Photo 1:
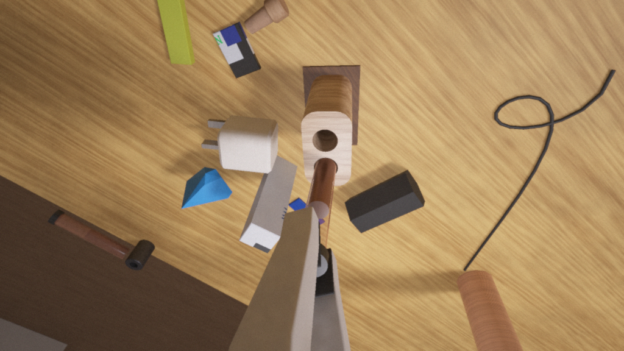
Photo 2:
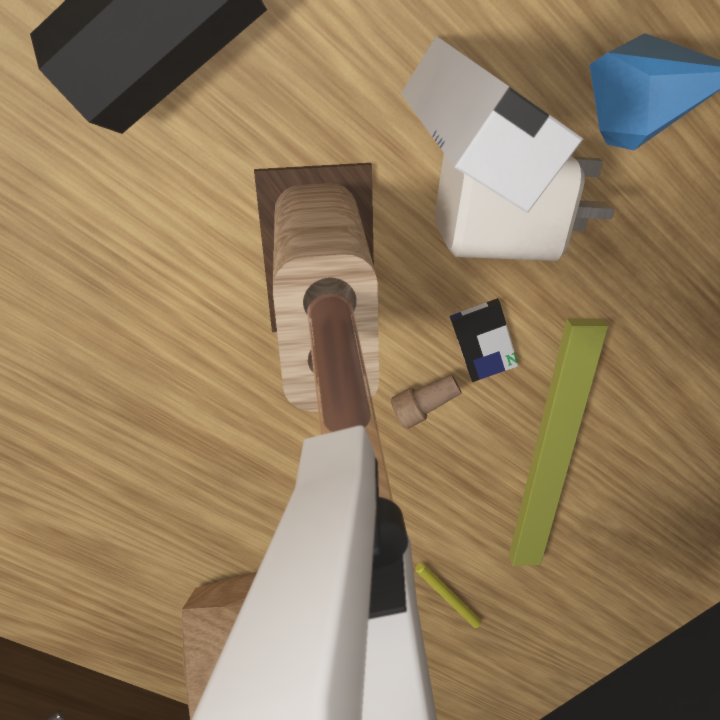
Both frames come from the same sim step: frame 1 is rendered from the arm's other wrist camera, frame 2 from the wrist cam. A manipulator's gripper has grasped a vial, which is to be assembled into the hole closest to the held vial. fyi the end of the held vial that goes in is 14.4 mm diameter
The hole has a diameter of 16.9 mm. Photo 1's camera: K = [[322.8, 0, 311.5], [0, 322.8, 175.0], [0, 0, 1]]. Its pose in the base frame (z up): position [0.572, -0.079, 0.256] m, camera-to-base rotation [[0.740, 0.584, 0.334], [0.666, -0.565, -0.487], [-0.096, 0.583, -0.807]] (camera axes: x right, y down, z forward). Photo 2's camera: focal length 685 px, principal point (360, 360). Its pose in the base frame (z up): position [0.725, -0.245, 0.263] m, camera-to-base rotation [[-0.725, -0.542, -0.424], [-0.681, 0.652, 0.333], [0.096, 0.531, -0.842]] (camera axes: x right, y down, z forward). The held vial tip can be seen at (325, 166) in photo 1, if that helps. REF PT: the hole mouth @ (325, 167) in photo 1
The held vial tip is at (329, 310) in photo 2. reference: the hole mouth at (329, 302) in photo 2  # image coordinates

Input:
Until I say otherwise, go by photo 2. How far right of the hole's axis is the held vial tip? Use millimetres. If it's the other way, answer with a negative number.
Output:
-0.3
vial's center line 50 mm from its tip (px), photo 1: (318, 210)
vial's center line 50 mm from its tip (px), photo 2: (347, 417)
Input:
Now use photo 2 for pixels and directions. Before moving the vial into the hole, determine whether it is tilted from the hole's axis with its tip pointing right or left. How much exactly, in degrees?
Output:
left, 1°
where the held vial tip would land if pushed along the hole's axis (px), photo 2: (329, 308)
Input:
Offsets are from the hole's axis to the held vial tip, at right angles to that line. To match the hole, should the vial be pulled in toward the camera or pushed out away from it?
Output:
Pulled in
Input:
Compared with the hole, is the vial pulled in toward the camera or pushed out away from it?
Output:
Pushed out
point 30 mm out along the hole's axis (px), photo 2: (336, 351)
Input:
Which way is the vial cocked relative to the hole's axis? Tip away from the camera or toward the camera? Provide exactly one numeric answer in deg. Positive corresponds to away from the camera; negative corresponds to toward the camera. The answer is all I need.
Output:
-5
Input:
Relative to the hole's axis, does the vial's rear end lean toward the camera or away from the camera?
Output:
away
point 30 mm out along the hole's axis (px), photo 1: (322, 195)
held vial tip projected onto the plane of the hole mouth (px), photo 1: (326, 165)
